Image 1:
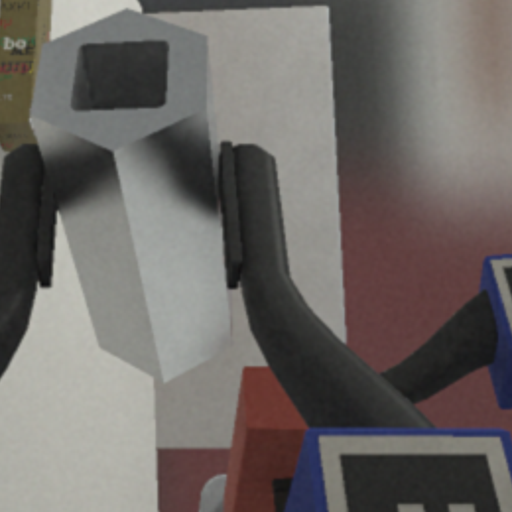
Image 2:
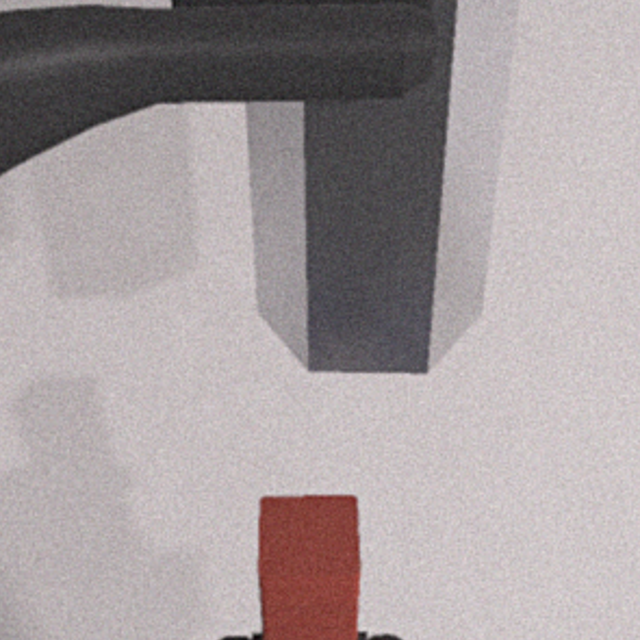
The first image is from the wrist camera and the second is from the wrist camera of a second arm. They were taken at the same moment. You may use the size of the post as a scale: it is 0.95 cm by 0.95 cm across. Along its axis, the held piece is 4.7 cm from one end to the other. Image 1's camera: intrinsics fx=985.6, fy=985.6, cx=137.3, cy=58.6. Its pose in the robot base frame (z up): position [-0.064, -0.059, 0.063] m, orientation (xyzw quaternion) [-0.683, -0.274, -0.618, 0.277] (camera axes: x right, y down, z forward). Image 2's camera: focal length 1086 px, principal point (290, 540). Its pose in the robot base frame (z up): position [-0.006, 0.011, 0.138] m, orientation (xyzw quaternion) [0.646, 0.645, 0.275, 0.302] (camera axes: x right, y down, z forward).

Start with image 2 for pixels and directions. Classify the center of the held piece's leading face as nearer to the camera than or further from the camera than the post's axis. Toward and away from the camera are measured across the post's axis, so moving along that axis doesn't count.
further
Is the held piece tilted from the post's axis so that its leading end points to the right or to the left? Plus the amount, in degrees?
right, 1°
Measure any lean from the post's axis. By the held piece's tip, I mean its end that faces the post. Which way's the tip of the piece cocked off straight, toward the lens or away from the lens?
Toward
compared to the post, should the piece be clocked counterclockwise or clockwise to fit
counterclockwise
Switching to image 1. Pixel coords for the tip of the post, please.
(277, 396)
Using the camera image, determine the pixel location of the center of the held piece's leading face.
(167, 313)
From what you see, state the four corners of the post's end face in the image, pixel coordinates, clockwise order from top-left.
(242, 366), (306, 366), (315, 428), (247, 428)
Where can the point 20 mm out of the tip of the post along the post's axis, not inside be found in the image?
(293, 322)
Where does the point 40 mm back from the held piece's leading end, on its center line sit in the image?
(129, 121)
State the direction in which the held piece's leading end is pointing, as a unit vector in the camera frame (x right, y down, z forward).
[0.12, 0.71, 0.70]
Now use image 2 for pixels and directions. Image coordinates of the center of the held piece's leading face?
(368, 316)
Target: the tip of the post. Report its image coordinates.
(308, 534)
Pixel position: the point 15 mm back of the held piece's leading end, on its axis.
(373, 164)
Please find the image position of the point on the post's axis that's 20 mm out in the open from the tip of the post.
(307, 381)
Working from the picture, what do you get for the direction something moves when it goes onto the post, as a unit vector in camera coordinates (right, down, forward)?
[0.02, 0.60, 0.80]
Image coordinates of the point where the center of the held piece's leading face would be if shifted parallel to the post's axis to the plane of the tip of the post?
(363, 409)
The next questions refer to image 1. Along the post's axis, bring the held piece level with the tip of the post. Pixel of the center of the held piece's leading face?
(165, 359)
